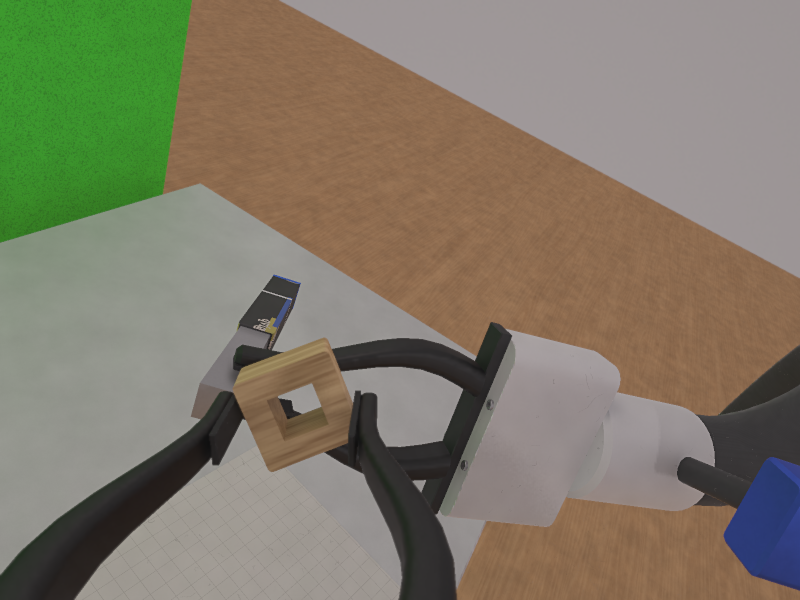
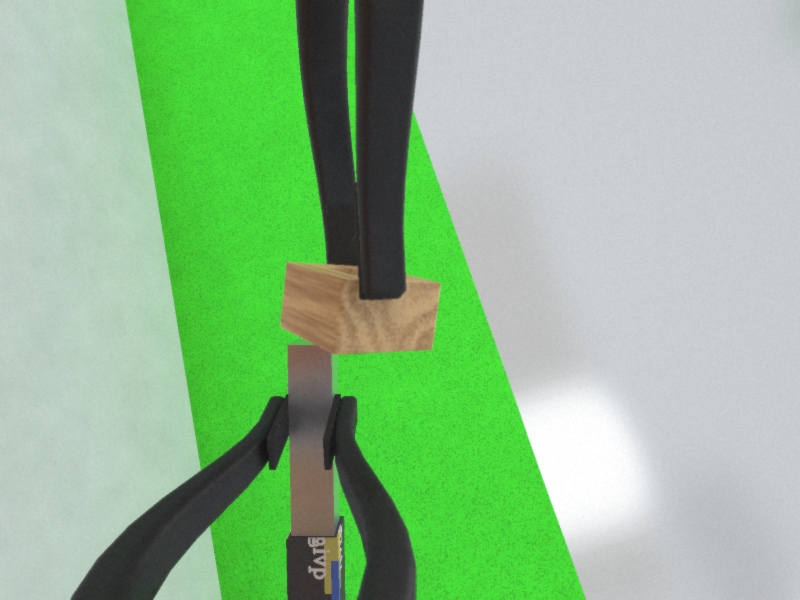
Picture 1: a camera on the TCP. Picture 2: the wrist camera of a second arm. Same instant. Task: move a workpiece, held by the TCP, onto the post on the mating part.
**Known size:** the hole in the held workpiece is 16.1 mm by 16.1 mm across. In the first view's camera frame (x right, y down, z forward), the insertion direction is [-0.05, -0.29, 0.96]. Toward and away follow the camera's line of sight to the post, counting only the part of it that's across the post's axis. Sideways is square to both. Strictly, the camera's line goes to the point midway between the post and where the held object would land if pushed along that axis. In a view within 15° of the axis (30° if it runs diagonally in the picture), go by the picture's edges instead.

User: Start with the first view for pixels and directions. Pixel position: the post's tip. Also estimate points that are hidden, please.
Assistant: [214, 405]
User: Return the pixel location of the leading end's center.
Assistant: [300, 393]
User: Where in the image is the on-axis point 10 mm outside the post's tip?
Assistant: [206, 417]
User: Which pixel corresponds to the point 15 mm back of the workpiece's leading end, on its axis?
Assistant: [298, 407]
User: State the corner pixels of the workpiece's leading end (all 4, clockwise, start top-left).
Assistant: [238, 368], [326, 336], [358, 416], [273, 448]
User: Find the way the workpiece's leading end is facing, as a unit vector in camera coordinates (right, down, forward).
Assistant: [-0.15, -0.18, 0.97]
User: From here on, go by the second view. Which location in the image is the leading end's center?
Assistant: [355, 338]
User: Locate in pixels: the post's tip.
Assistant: [313, 341]
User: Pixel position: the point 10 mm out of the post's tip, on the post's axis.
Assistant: [312, 313]
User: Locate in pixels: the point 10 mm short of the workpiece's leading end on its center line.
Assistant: [358, 305]
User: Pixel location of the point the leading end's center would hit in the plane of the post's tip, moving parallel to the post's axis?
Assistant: [355, 355]
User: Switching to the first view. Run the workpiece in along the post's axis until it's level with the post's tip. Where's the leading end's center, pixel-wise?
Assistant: [301, 387]
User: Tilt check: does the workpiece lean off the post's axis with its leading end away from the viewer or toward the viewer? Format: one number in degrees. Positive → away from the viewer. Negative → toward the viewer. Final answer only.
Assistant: +8
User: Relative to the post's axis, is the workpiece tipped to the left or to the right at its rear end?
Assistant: Right
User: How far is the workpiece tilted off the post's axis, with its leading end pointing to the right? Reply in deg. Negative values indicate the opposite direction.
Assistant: -3
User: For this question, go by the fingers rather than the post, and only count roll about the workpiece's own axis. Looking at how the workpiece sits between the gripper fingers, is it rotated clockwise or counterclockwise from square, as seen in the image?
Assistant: Counterclockwise
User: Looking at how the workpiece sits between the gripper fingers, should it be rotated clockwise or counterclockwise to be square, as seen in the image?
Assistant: Clockwise
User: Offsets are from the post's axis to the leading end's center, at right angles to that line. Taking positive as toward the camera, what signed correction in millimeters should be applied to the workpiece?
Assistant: -21.2 mm
